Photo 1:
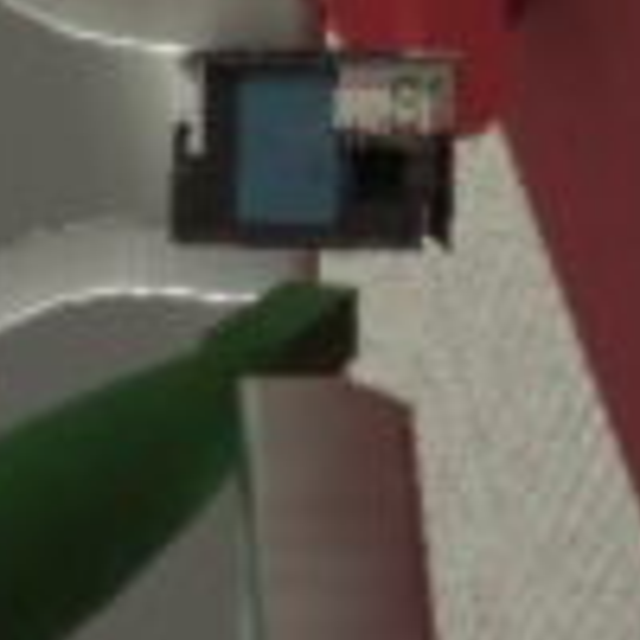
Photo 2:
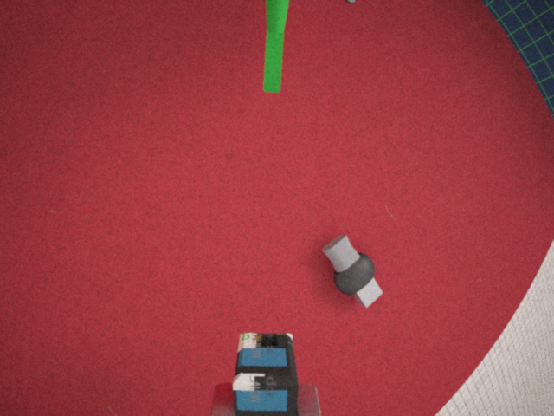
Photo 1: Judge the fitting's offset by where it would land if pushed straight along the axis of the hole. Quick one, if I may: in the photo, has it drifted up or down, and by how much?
Up, 1 mm
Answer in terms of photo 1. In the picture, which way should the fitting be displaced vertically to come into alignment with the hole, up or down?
Down
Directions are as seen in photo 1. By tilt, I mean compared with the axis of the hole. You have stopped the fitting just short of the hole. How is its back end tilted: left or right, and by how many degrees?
Left, 11°
